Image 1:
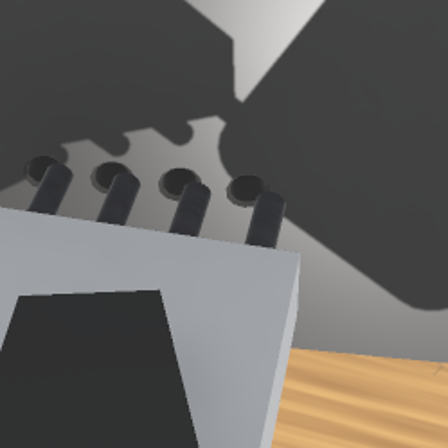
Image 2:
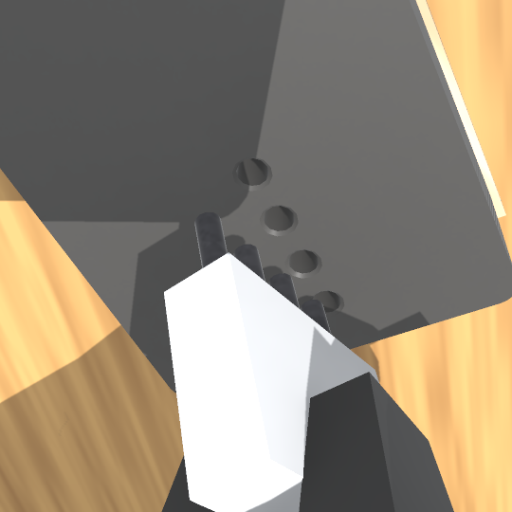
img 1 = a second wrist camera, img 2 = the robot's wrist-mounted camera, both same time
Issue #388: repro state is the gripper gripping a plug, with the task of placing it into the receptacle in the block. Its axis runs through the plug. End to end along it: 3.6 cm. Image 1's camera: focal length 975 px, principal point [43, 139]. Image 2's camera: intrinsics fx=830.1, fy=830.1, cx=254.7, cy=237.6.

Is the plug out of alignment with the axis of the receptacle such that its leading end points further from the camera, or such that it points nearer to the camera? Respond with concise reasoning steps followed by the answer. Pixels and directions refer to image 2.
Leading end at [263, 267]
20 mm back along its center line: [294, 397]
If it were straight, that would be at [256, 380]
The difference has a component of 20.8 px further from the camera
At about 6.12 px/mm, that's 20.8 / 6.12 = 3.4 mm
Its tail end leans asin(3.4 / 20) = 10° that way, so its leading end points nearer to the camera
Final answer: nearer
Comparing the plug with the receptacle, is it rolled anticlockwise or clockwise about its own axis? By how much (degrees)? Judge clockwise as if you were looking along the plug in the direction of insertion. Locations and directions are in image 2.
anticlockwise, 10°
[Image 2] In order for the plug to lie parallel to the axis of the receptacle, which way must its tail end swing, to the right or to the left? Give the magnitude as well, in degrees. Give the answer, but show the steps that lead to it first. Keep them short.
Leading end at [263, 267]
20 mm back along its center line: [294, 397]
If it were straight, that would be at [256, 380]
The difference has a component of 38.8 px to the right
At about 8.87 px/mm, that's 38.8 / 8.87 = 4.4 mm
Its tail end leans asin(4.4 / 20) = 13° that way, so its leading end points to the left
Final answer: left, 13°
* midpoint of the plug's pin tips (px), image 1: [161, 187]
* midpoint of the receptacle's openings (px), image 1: [145, 181]
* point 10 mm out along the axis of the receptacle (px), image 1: [146, 237]
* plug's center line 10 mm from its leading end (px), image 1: [138, 251]
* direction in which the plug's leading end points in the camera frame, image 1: [0.33, -0.63, 0.70]
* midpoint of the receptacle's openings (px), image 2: [291, 242]
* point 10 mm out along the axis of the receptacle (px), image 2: [290, 291]
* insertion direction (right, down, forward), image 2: [0.05, -0.60, 0.80]
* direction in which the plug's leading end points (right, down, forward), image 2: [-0.17, -0.72, 0.67]
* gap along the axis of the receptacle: 5.1 mm
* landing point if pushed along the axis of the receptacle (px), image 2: [265, 243]
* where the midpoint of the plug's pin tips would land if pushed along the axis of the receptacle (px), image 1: [160, 160]
